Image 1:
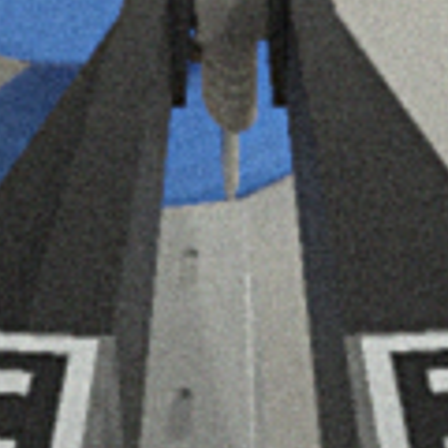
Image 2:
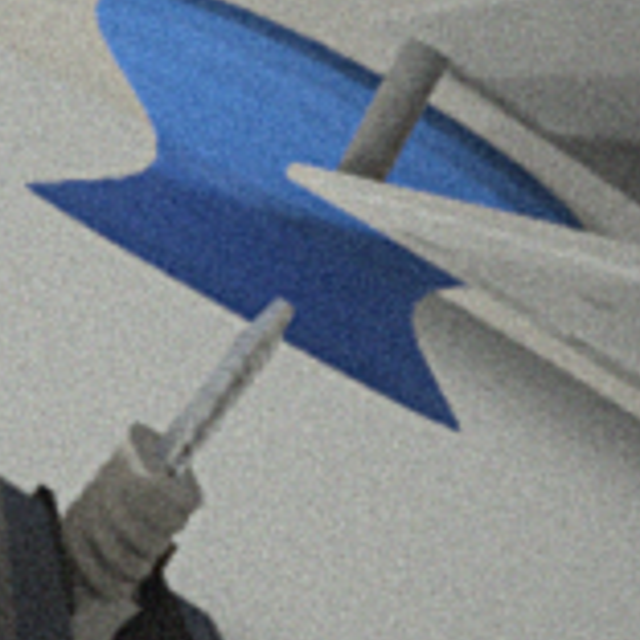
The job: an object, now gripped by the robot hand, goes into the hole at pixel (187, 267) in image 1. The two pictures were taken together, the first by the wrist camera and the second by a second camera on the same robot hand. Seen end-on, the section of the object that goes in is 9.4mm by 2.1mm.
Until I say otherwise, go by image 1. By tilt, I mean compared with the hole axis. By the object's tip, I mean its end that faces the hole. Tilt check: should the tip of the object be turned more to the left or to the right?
right
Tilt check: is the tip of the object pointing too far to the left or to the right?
left
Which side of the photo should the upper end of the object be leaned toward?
The left.
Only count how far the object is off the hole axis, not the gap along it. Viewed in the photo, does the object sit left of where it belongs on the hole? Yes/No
No
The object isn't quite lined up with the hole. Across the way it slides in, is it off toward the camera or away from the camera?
away
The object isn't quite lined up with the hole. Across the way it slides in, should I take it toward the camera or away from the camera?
toward
